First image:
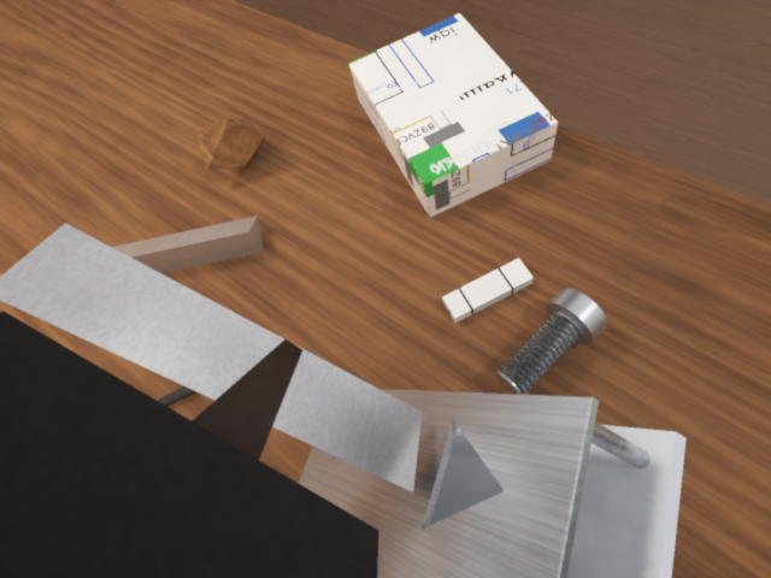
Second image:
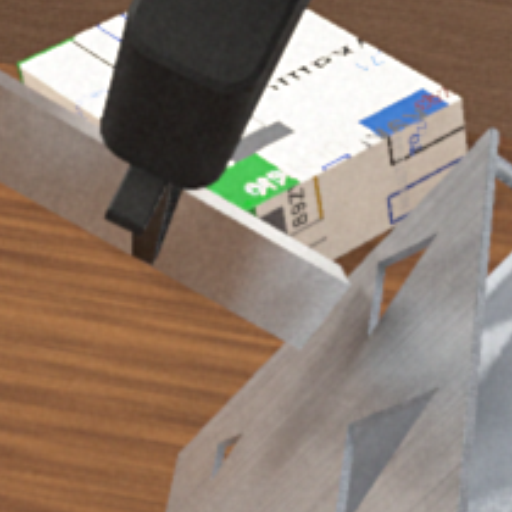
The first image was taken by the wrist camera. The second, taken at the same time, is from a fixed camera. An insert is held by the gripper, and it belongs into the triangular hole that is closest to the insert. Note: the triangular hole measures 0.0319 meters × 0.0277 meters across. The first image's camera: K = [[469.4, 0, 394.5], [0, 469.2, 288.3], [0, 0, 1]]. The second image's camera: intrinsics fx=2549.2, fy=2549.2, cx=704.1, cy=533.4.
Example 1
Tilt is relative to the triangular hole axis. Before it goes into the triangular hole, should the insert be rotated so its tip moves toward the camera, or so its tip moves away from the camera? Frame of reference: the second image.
It should be rotated so its tip moves away from the camera.
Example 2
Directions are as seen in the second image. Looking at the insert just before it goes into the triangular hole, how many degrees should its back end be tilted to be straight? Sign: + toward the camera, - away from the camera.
+6°
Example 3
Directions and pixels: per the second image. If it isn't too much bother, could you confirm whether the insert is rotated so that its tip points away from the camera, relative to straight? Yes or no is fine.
No
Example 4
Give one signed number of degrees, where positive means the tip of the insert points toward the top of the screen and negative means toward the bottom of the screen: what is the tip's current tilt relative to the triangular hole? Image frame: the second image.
3
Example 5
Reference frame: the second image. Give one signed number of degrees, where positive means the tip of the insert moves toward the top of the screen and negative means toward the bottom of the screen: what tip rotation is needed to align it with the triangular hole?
-3
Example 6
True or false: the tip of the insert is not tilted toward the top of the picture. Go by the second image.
False
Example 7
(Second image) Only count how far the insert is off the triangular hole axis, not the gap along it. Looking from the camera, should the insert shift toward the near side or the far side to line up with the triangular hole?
Near side
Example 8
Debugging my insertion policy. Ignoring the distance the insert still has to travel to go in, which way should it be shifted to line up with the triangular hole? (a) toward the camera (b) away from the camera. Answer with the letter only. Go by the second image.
a
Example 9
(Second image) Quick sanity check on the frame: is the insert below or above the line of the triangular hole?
Below
